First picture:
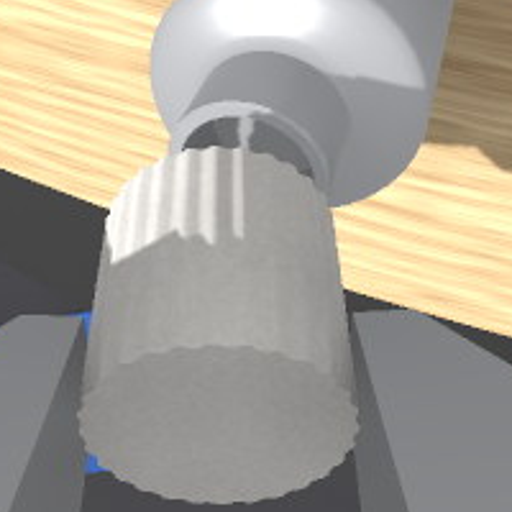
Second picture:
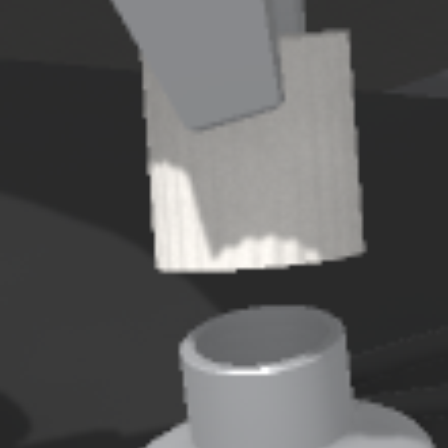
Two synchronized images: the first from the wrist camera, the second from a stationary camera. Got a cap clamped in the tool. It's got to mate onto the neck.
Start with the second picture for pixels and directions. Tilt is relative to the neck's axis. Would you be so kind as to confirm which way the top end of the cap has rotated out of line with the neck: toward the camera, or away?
Away
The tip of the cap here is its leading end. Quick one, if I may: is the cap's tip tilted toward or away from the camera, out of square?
Toward
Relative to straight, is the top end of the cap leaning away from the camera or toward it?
It leans 17 degrees away from the camera.
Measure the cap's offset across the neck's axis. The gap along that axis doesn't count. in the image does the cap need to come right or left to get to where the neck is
left
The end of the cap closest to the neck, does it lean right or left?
It leans left.
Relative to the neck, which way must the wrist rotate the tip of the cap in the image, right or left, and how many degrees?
Right, 3 degrees
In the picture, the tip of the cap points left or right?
left
